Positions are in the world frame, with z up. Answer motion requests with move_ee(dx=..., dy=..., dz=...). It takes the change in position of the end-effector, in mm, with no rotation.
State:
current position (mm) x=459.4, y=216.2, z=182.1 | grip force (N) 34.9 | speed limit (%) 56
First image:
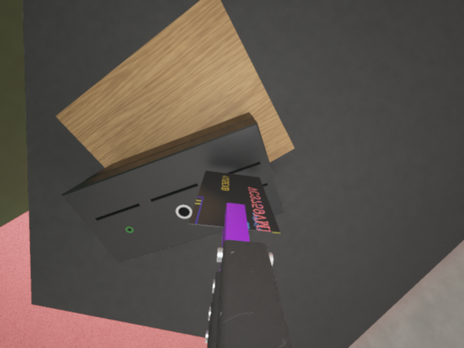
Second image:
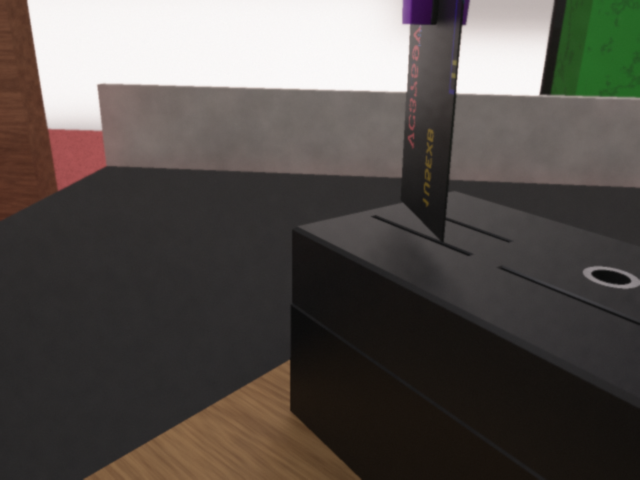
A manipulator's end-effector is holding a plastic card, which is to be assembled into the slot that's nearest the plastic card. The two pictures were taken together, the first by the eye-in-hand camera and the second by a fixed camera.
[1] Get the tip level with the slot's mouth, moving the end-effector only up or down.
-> move_ee(dx=0.0, dy=0.0, dz=-7.1)
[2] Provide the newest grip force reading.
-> 34.9 N
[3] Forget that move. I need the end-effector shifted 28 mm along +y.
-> move_ee(dx=0.0, dy=28.0, dz=0.0)
